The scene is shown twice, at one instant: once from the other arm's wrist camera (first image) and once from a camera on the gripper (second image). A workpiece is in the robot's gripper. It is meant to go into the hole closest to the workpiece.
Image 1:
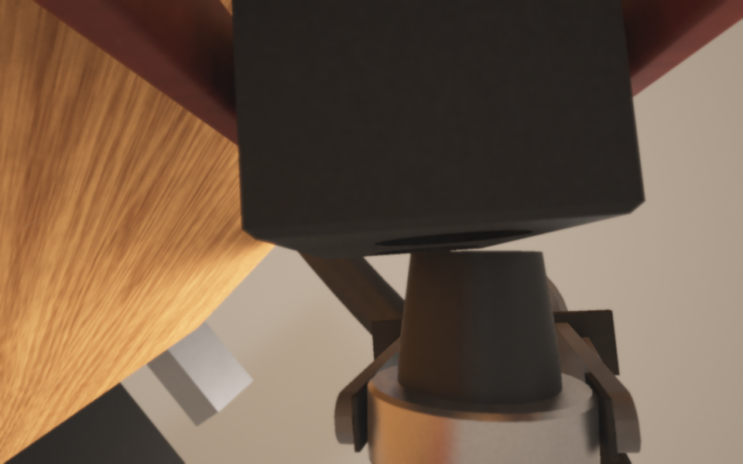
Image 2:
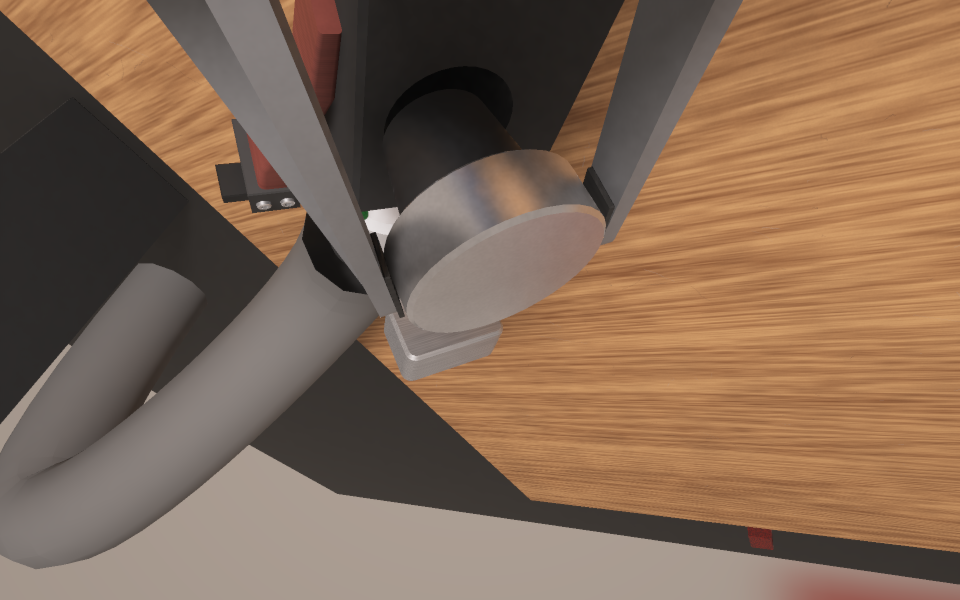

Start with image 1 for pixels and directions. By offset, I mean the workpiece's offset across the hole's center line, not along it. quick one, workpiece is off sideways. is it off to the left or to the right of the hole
to the right

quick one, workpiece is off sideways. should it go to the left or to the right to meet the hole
to the left
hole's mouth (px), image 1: (451, 238)
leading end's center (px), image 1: (474, 252)
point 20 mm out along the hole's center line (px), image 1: (459, 331)
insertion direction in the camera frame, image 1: [-0.07, -0.99, 0.09]
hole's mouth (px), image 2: (450, 124)
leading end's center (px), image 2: (436, 136)
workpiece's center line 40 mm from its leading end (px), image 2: (504, 269)
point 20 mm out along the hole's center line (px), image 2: (476, 186)
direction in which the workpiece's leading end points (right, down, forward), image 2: [-0.40, -0.84, 0.37]
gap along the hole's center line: 3 mm
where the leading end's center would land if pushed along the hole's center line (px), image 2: (432, 126)
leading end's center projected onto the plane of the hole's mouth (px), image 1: (473, 237)

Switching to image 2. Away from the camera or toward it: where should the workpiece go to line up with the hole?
Away from it

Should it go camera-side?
No.
